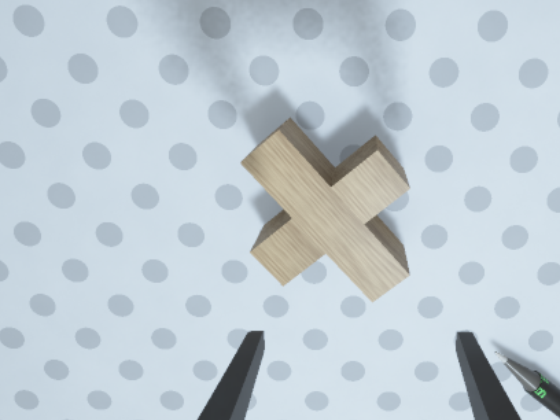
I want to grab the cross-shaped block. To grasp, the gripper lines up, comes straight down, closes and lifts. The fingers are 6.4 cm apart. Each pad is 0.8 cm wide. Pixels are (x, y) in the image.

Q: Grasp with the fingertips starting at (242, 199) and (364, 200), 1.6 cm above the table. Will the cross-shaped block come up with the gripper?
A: No.
